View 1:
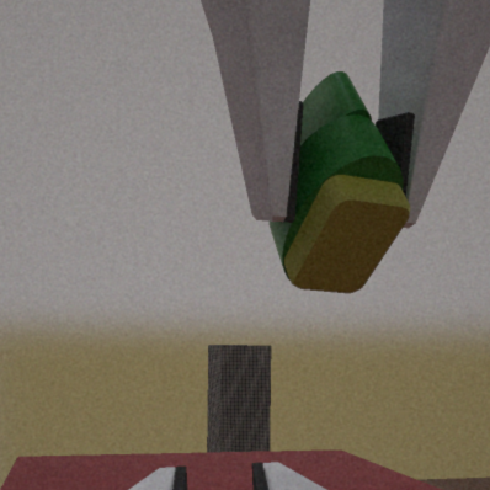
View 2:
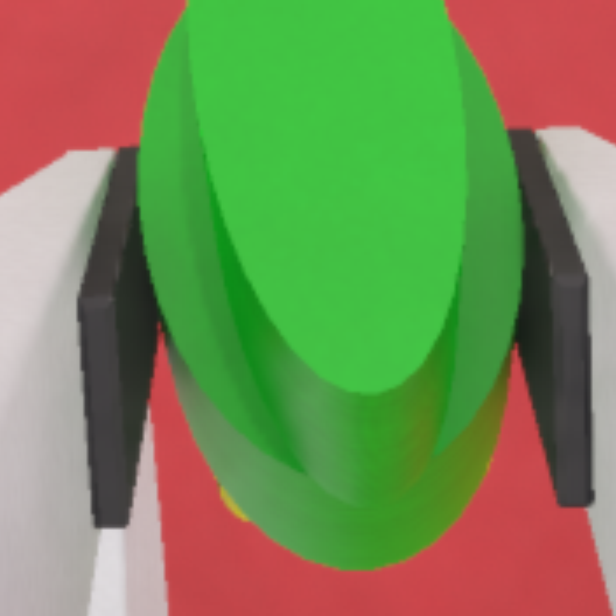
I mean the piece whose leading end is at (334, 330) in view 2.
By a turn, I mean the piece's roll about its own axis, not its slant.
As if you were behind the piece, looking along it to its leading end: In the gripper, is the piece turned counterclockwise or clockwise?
counterclockwise
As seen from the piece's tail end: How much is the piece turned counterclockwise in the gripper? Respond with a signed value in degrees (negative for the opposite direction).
5
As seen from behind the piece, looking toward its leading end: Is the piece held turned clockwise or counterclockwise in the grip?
counterclockwise
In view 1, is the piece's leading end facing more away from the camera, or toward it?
toward
